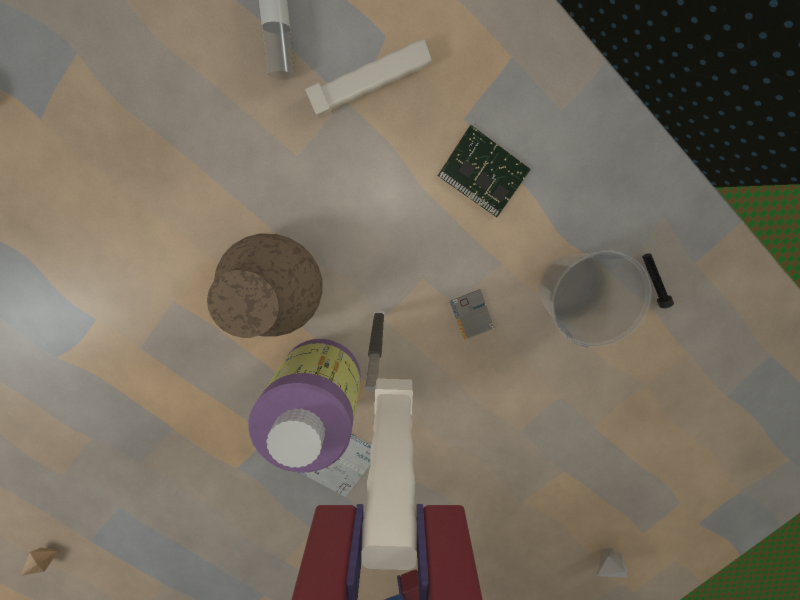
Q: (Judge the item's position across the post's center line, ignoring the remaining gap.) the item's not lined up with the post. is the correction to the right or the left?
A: to the left
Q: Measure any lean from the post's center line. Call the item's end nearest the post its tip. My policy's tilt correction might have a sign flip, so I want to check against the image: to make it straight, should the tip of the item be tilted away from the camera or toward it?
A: The tip should be tilted away from the camera.
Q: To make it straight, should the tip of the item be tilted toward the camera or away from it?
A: The tip should be tilted 2° away from the camera.
